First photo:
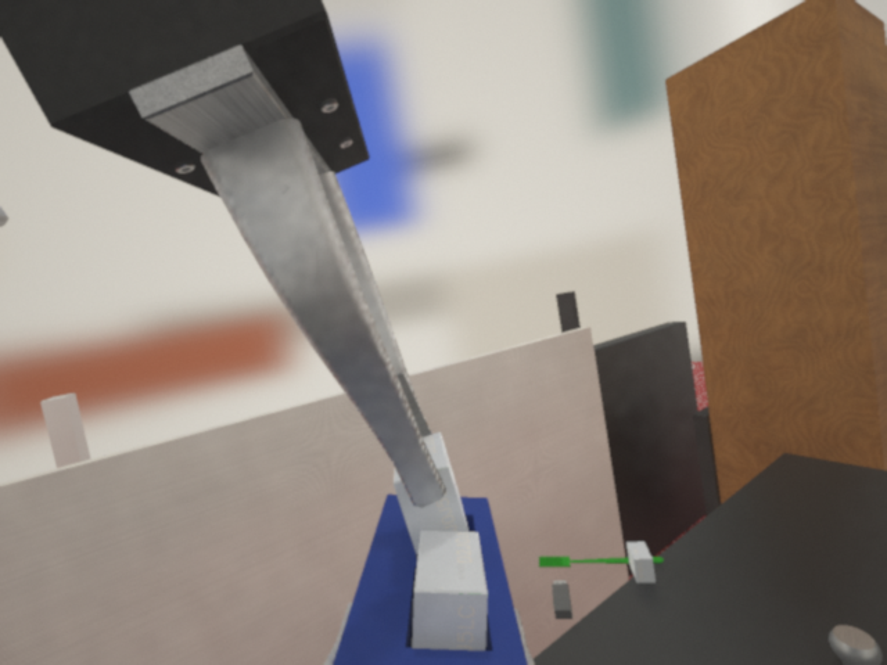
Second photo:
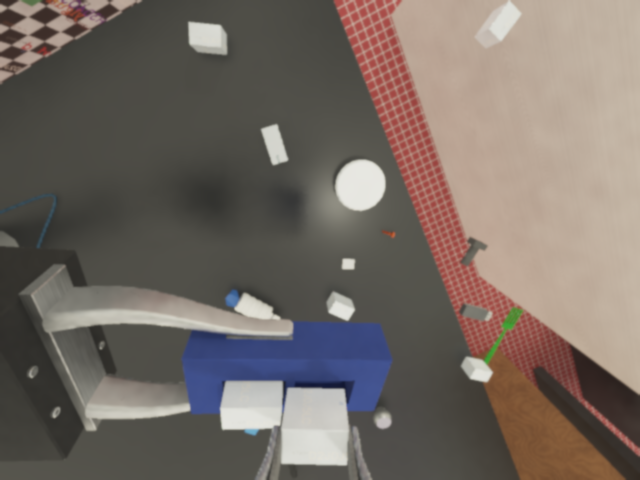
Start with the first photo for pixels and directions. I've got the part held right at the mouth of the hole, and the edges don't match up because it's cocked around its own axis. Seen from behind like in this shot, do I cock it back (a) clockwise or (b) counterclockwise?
a

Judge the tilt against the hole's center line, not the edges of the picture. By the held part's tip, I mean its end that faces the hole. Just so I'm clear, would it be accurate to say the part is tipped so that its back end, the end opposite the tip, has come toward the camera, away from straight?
Yes

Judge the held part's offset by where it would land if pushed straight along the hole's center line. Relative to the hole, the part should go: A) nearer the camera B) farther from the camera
B

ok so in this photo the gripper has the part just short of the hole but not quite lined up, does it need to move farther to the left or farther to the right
farther to the right

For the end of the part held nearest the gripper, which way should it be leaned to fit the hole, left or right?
right

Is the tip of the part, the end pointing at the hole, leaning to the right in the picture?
Yes

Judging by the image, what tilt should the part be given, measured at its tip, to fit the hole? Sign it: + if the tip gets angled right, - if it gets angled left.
-18°
